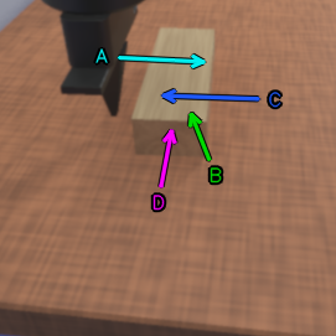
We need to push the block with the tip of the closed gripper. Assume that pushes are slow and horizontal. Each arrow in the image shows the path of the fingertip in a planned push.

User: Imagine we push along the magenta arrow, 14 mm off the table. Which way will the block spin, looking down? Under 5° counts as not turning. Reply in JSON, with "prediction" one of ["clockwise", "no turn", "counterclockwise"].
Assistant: {"prediction": "no turn"}
